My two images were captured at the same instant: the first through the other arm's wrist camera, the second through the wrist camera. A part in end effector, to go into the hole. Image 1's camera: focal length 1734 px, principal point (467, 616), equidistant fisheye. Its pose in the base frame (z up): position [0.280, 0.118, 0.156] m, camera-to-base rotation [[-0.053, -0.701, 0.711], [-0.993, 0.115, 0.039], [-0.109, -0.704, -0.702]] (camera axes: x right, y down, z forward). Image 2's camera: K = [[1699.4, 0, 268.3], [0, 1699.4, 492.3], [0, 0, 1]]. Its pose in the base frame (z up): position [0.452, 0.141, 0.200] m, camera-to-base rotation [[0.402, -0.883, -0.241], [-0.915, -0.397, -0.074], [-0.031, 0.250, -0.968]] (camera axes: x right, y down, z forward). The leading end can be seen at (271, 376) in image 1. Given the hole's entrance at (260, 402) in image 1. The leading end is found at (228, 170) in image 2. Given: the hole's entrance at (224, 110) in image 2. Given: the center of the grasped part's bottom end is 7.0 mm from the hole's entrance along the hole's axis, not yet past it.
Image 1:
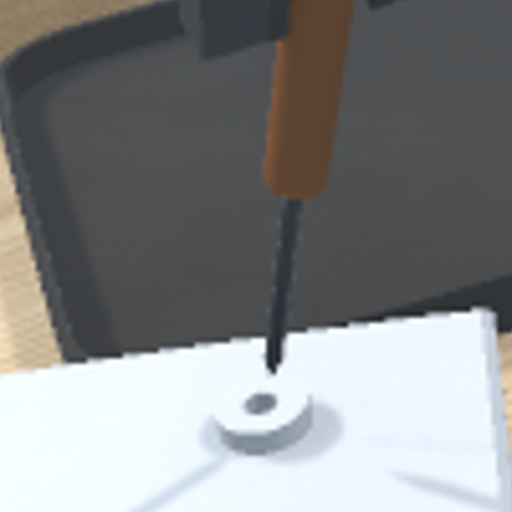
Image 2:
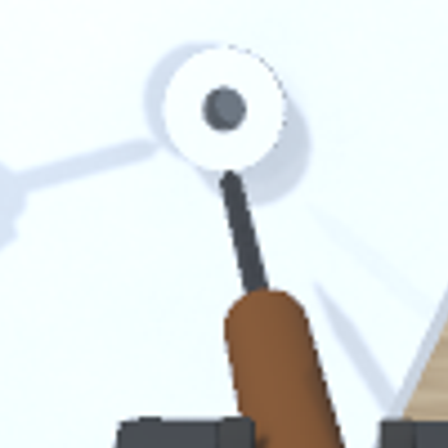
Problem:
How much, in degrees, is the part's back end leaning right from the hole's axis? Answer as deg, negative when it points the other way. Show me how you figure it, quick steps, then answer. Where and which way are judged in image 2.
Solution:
Leading end at (228, 170)
30 mm back along its center line: (263, 318)
If it were straight, that would be at (206, 197)
The difference has a component of 55.3 px right
At about 13.09 px/mm, that's 55.3 / 13.09 = 4.2 mm
Its back end leans asin(4.2 / 30) = 8° that way, so its leading end points left
=> 8
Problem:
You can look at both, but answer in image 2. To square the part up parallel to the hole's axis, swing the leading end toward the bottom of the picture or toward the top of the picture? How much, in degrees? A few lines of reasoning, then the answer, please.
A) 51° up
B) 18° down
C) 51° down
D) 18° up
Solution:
Leading end at (228, 170)
30 mm back along its center line: (263, 318)
If it were straight, that would be at (206, 197)
The difference has a component of 123.8 px toward the bottom of the picture
At about 13.14 px/mm, that's 123.8 / 13.14 = 9.4 mm
Its back end leans asin(9.4 / 30) = 18° that way, so its leading end points toward the top of the picture
=> B
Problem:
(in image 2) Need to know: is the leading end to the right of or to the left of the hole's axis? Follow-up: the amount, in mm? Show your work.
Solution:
Leading end at (228, 170), hole at (224, 110)
Gap along the axis ≈ 7.0 mm
Pushed straight in, it lands at (231, 165)
Its miss has a component of 7.5 px right
Scale that way ≈ 10.42 px/mm
Offset = 7.5 / 10.42 = 0.7 mm
=> 0.7 mm right
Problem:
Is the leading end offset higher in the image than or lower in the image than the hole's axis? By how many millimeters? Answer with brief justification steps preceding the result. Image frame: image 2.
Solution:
Leading end at (228, 170), hole at (224, 110)
Gap along the axis ≈ 7.0 mm
Pushed straight in, it lands at (231, 165)
Its miss has a component of 55.7 px toward the bottom of the picture
Scale that way ≈ 10.65 px/mm
Offset = 55.7 / 10.65 = 5.2 mm
=> 5.2 mm lower
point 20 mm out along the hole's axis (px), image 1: (228, 263)
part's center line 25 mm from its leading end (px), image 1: (290, 221)
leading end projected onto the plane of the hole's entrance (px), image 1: (282, 423)
